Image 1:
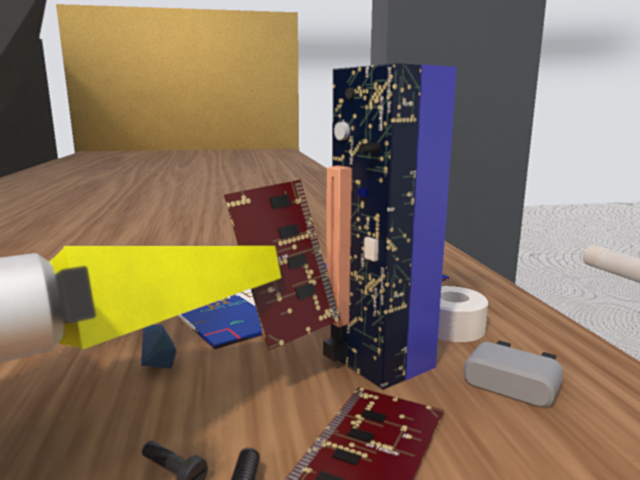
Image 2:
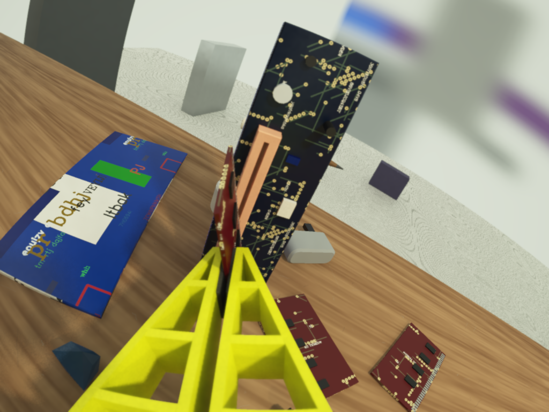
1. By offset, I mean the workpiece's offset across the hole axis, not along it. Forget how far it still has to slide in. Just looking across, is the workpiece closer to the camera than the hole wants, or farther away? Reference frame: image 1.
farther away
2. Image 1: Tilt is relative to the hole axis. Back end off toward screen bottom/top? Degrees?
Toward screen bottom, 5°
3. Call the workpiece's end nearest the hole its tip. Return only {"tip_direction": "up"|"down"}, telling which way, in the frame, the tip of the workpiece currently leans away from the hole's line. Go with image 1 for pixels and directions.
{"tip_direction": "up"}
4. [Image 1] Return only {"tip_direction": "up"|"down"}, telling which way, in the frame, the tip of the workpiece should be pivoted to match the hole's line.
{"tip_direction": "down"}
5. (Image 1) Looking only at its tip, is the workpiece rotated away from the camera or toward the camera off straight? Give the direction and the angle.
Away from the camera, 2°
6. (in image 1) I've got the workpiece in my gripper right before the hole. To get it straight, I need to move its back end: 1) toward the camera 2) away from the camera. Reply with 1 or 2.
2
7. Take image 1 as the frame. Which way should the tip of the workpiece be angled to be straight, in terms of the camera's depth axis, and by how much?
Toward the camera, 2°
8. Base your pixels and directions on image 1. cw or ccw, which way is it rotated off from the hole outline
ccw
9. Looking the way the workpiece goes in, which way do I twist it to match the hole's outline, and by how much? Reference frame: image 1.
Clockwise, 21°
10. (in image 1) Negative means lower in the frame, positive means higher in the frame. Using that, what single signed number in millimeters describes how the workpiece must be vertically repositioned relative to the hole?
-0.8 mm
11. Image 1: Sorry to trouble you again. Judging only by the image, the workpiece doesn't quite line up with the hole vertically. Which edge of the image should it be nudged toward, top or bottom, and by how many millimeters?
Bottom, 0.8 mm
